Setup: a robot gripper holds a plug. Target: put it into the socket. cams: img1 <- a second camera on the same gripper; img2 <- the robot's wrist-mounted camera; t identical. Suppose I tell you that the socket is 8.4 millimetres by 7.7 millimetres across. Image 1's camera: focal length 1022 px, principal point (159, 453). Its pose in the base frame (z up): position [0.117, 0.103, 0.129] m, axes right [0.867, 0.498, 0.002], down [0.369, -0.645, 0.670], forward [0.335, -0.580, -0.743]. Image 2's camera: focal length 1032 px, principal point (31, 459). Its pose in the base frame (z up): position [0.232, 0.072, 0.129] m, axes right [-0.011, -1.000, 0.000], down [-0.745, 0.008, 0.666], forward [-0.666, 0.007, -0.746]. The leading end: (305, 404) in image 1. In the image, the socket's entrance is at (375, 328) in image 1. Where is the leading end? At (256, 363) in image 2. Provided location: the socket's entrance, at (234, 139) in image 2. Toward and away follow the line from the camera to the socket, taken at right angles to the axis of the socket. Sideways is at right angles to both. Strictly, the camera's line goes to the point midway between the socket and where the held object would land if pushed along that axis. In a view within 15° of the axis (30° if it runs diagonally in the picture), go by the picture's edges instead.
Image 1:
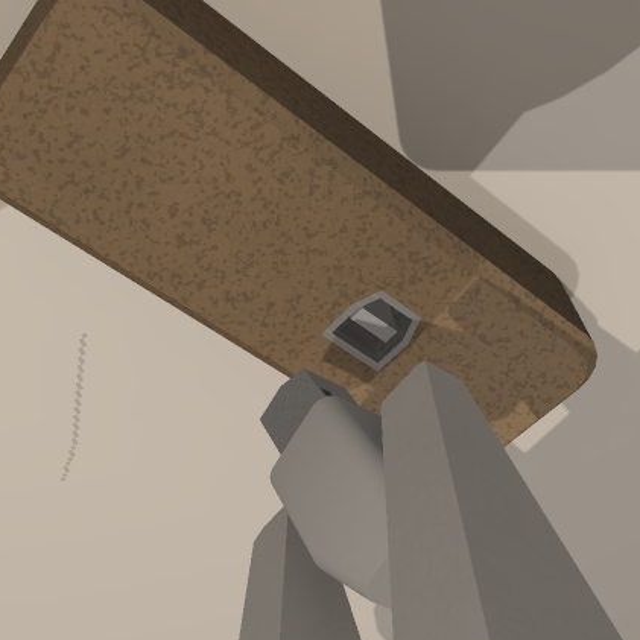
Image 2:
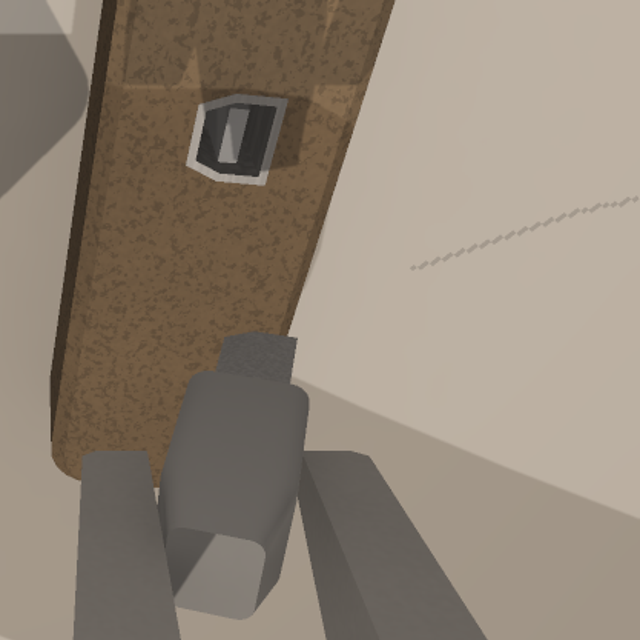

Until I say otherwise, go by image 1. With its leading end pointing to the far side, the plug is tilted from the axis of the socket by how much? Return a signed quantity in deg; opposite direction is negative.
9

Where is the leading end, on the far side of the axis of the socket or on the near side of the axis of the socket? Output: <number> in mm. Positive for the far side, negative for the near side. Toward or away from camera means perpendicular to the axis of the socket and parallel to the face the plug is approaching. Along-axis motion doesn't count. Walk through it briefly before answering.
Image 1: leading end at (305, 404), socket at (375, 328)
Image 2: leading end at (256, 363), socket at (234, 139)
Let g be the gap along the axis, d the offset away from image 1's camera, and s the offset to the right in image 1
s ≈ -10.0 mm
In image 1 it looks 5.9 mm out along the axis: 0.6 g + 0.8 d + 0.05 s = 5.9
In image 2 it looks 22.2 mm out along the axis: 0.45 g - 0.35 d - 0.82 s = 22.2
Solving: g = 23.6 mm, d = -9.7 mm
So: -9.7

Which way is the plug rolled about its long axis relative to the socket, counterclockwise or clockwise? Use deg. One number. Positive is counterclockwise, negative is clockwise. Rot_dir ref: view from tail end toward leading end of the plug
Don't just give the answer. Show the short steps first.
Across its leading end, its midline runs from (288, 431) to (323, 376)
Matched to the socket, that would run from (285, 430) to (326, 378)
So it's rolled about 6° counterclockwise
So: 6

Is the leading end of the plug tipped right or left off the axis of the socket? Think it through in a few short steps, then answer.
Leading end at (305, 404)
20 mm back along its center line: (372, 499)
If it were straight, that would be at (328, 536)
The difference has a component of 51.3 px right
At about 10.71 px/mm, that's 51.3 / 10.71 = 4.8 mm
Its tail end leans asin(4.8 / 20) = 14° that way, so its leading end points left
So: Left
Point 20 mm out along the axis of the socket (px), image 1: (402, 427)
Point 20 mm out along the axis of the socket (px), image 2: (264, 227)
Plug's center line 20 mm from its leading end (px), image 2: (231, 481)
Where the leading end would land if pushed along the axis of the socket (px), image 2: (224, 248)
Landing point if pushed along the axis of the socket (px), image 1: (285, 286)
